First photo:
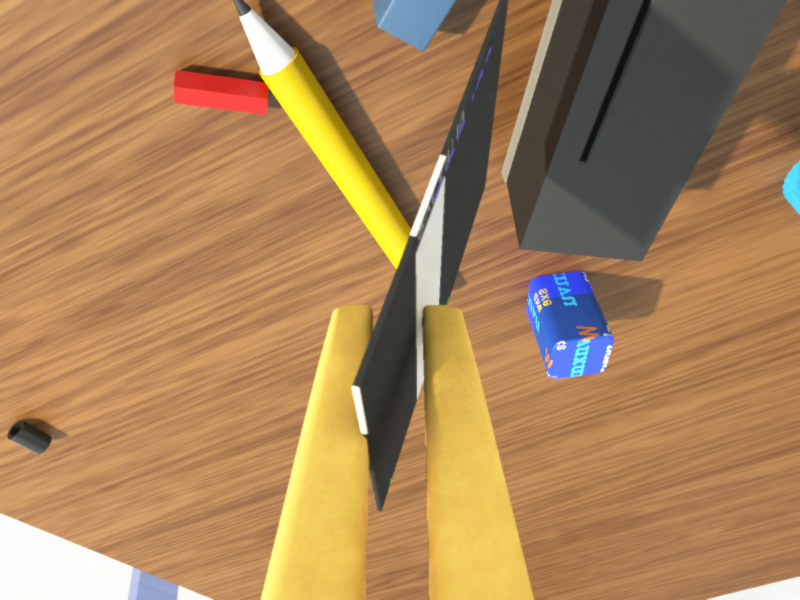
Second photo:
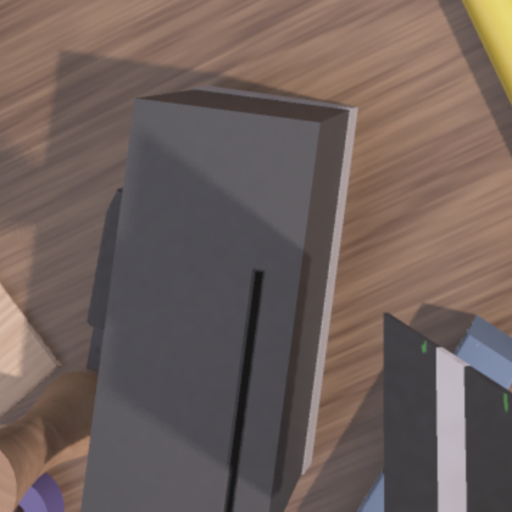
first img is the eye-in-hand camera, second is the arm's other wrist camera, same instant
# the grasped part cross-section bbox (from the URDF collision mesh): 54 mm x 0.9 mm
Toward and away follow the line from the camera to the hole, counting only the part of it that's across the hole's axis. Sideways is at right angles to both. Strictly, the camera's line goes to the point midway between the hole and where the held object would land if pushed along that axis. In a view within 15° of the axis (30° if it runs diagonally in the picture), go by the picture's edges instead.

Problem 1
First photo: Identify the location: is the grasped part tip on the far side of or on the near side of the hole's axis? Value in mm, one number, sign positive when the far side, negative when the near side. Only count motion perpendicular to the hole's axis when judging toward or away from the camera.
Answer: -18
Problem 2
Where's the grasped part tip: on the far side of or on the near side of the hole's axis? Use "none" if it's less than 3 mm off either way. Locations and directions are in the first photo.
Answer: near side
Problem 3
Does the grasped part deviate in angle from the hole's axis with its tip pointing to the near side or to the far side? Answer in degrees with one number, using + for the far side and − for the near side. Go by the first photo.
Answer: -2
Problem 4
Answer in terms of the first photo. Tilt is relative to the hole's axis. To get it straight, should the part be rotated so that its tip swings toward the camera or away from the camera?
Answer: Away from the camera
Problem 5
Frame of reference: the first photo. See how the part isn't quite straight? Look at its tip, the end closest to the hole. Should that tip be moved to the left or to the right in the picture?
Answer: Left
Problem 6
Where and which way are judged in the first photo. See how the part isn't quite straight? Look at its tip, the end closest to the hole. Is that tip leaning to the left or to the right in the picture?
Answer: Right
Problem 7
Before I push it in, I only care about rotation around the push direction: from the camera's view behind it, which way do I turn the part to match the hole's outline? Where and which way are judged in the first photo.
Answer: Clockwise
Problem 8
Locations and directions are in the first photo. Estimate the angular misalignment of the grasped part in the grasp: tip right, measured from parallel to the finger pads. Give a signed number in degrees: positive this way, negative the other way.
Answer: 17
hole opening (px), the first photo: [621, 69]
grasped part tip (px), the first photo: [494, 100]
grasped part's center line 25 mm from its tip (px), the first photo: [466, 180]
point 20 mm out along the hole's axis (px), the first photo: [642, 111]
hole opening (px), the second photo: [241, 398]
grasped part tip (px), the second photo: [385, 459]
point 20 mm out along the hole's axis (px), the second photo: [210, 441]
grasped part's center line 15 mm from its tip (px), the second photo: [400, 482]
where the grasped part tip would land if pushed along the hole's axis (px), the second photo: [399, 412]
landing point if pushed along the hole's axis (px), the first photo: [485, 57]
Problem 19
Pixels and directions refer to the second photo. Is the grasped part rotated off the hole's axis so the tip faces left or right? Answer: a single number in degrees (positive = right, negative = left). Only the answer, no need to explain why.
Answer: -11
